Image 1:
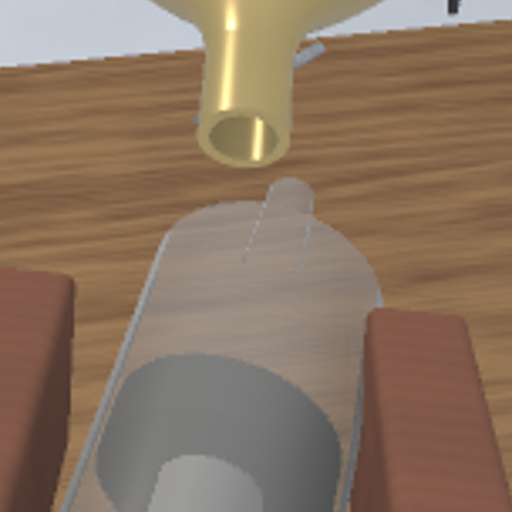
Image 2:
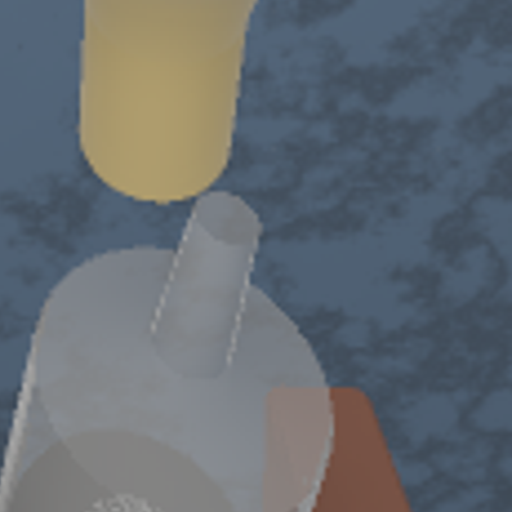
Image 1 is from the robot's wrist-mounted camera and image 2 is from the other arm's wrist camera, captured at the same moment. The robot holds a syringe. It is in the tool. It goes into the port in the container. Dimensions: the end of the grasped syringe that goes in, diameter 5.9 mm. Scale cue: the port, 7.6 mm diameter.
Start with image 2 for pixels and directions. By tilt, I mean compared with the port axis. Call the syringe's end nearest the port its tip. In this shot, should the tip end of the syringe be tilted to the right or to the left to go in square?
It should be tilted to the left.
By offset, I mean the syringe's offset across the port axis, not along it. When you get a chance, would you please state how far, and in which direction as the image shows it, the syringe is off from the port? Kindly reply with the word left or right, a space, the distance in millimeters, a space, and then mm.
right 6 mm
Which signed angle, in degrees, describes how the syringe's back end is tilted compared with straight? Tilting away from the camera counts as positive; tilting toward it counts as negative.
-12.1°
